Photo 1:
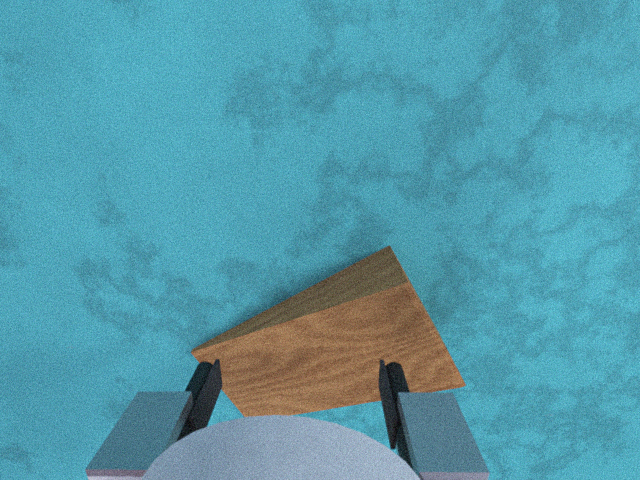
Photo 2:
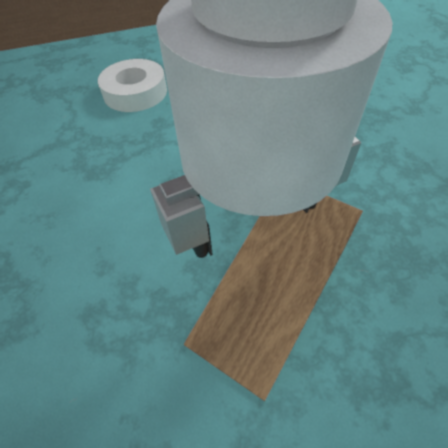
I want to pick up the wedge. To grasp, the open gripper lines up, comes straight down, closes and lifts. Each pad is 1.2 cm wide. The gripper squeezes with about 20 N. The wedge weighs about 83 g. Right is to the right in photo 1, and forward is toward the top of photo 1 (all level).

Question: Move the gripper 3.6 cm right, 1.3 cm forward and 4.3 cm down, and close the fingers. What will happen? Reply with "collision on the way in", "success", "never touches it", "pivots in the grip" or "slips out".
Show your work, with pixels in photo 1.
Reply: Open fingertips: (319, 288) and (443, 288)
Their height above the table: 0.6 cm
Way in: a finger hits the wedge at (317, 311).
Answer: collision on the way in
